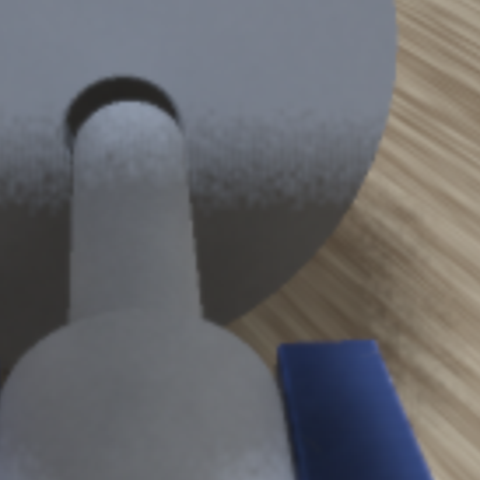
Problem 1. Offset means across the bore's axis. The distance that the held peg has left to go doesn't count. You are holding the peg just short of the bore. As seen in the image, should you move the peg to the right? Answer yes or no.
No

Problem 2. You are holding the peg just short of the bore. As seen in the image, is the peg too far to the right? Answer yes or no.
Yes

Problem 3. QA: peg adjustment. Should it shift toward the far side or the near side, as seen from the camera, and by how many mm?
Near side, 1.3 mm

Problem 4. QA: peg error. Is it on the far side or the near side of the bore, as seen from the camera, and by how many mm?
Far side, 1.3 mm

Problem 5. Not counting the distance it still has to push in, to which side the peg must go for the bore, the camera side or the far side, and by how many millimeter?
To the camera side, 1.3 mm.
